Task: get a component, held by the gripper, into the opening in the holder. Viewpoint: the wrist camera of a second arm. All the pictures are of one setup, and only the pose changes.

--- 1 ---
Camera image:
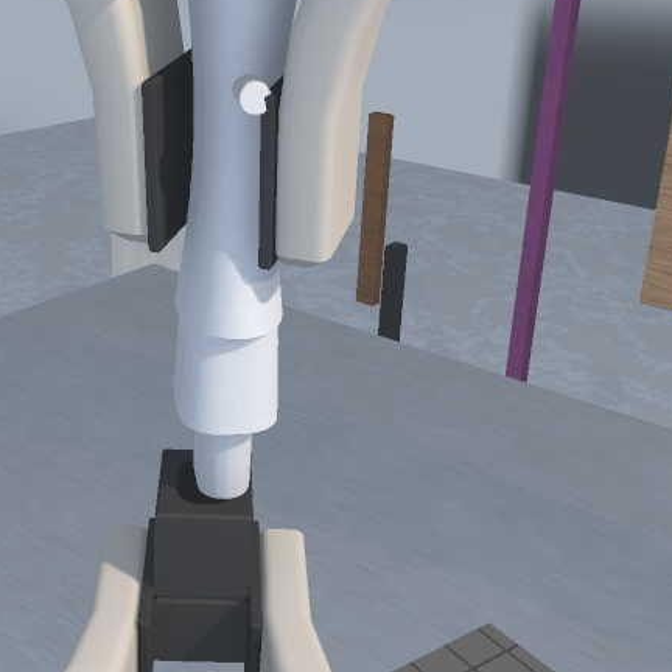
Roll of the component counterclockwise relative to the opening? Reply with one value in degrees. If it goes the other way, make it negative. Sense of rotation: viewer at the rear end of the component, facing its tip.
+8

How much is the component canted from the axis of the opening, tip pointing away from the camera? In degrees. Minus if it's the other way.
0

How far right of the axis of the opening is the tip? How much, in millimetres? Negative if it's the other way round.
+2.0

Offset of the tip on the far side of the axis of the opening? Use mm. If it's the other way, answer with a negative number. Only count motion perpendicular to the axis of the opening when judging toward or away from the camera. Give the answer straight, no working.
-0.1
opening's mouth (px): (205, 480)
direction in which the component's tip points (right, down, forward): [-0.05, 0.93, 0.37]

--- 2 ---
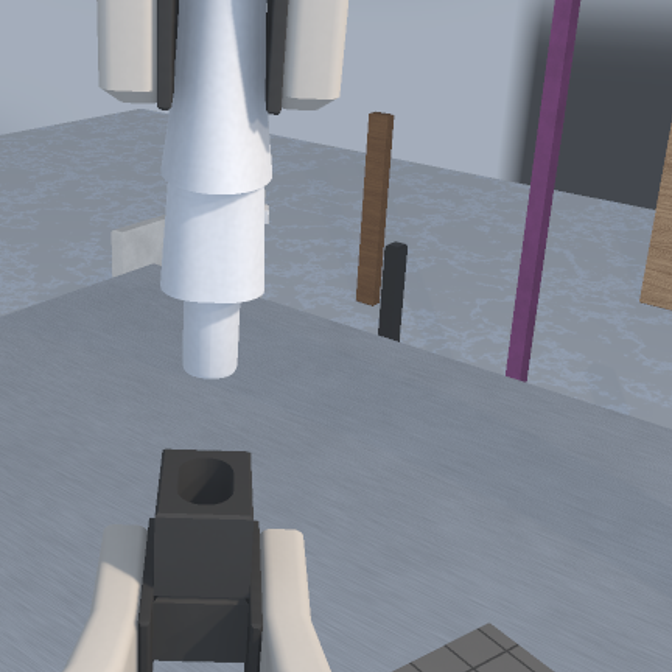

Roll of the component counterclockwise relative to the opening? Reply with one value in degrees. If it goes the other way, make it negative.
0

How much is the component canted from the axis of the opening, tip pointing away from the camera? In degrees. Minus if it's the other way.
0

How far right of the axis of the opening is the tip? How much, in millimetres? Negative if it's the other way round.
0.0

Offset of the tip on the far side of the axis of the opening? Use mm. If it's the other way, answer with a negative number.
0.0
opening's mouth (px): (205, 480)
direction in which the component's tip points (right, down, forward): [-0.04, 0.93, 0.37]

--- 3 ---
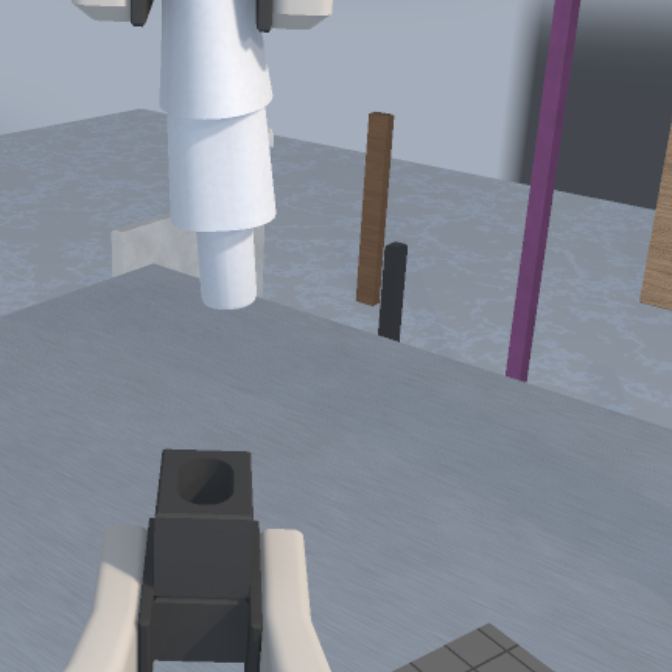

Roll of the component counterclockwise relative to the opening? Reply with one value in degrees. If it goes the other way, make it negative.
0

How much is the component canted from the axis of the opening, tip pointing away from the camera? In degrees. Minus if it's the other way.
+2

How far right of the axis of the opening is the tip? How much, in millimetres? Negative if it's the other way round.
+2.1

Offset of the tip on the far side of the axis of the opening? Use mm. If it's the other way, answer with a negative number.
+2.2
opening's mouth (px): (205, 480)
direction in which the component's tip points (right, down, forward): [0.06, 0.91, 0.40]

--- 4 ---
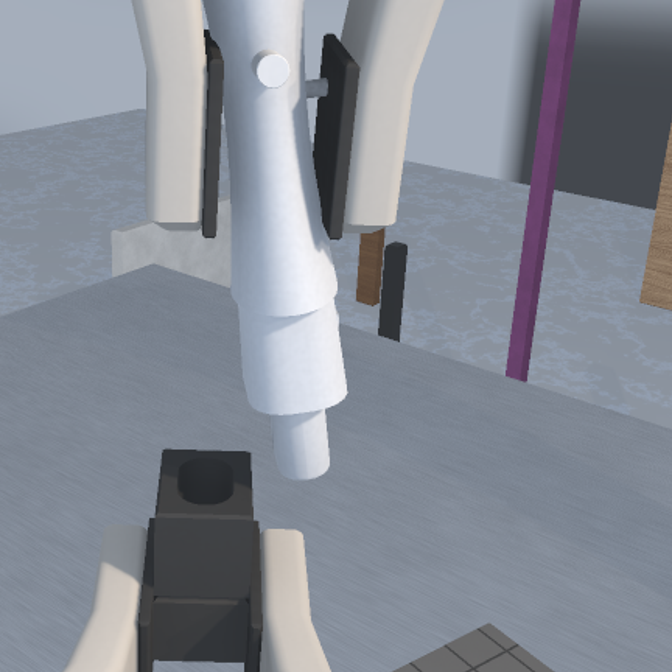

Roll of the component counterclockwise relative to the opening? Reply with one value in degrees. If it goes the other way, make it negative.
+5

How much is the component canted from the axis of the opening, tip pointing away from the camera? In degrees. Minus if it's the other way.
0

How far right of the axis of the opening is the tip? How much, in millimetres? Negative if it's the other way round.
+12.6

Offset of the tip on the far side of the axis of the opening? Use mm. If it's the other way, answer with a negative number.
+0.9
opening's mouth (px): (205, 480)
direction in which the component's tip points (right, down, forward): [0.11, 0.93, 0.36]

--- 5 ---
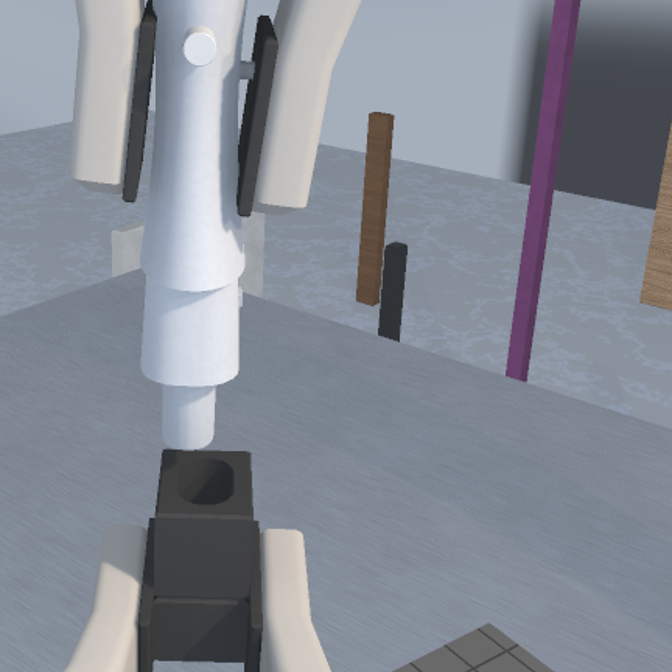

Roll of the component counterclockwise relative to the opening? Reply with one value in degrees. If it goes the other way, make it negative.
+2

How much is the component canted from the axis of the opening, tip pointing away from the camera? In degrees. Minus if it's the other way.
+2

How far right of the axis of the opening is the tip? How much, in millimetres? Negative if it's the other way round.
-2.6

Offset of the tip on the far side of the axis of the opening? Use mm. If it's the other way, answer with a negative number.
+3.9
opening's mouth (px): (205, 480)
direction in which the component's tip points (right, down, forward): [-0.05, 0.91, 0.40]

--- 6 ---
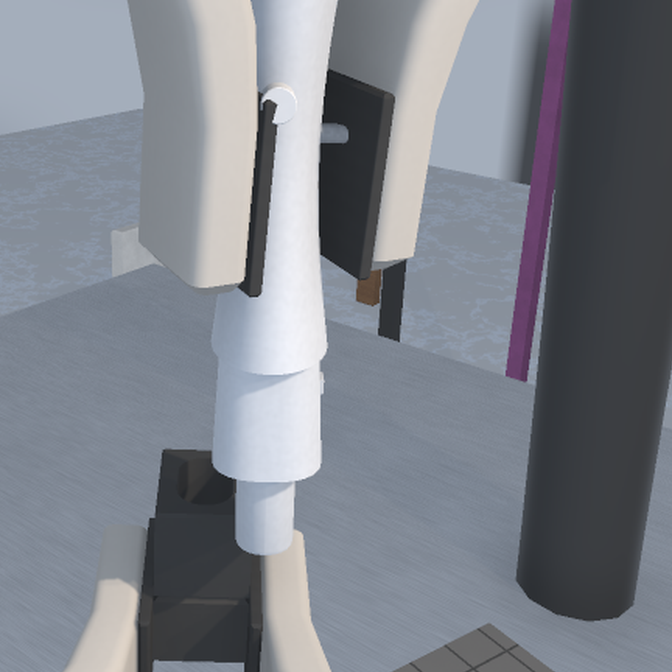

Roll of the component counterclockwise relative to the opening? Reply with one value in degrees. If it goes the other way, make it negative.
-2

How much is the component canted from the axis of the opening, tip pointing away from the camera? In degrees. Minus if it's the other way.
-3

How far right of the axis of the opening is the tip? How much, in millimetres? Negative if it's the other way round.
+7.7

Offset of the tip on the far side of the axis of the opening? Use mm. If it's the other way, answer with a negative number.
-12.7
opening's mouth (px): (205, 480)
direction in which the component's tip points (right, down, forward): [-0.02, 0.95, 0.31]
